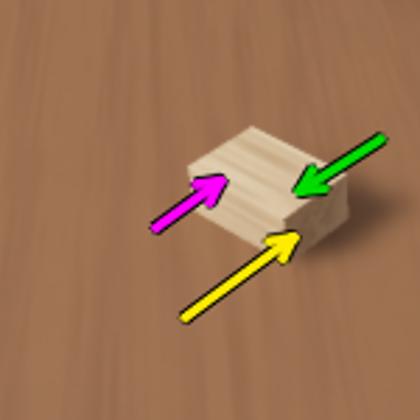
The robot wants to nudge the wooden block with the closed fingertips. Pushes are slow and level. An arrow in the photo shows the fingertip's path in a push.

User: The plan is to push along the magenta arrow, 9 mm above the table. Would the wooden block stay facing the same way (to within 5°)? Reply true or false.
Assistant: false
